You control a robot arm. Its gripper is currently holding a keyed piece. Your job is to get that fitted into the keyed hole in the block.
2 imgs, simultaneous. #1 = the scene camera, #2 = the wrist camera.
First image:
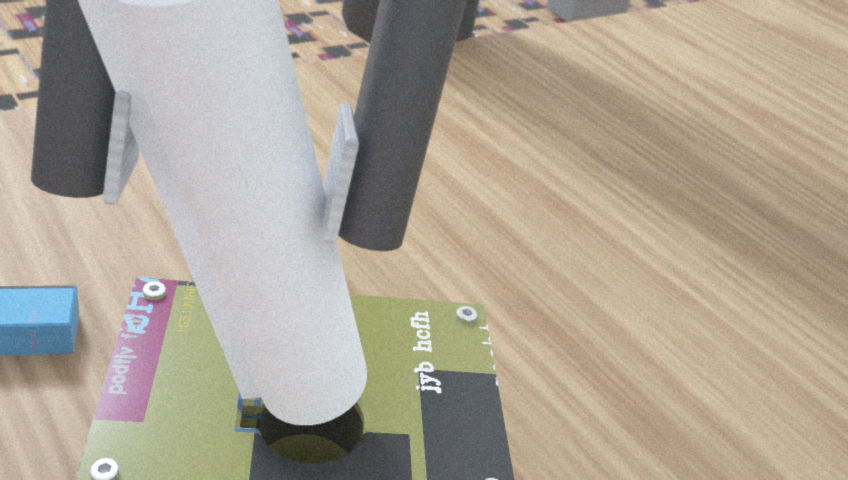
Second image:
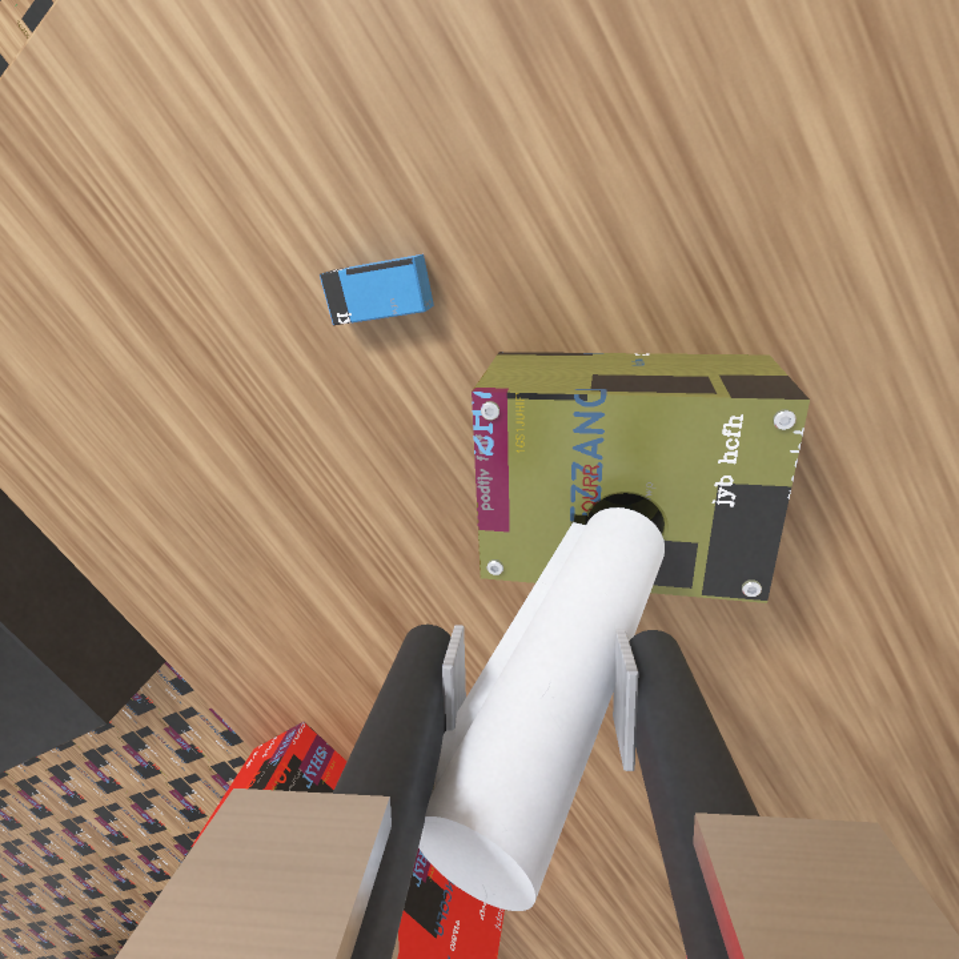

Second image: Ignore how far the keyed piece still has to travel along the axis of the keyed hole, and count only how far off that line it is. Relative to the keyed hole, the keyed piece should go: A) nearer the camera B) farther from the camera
B
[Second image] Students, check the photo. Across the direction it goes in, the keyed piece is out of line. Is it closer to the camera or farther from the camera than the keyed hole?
Closer
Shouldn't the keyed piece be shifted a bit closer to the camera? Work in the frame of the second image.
No
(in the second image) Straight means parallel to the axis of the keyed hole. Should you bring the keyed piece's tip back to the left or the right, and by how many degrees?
The left, 16°
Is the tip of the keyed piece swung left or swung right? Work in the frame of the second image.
It's swung right.
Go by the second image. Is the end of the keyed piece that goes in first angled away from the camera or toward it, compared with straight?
toward
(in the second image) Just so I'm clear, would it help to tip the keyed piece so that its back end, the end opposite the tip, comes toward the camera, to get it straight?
Yes
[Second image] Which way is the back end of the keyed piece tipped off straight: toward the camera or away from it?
The back end is tipped away from the camera.
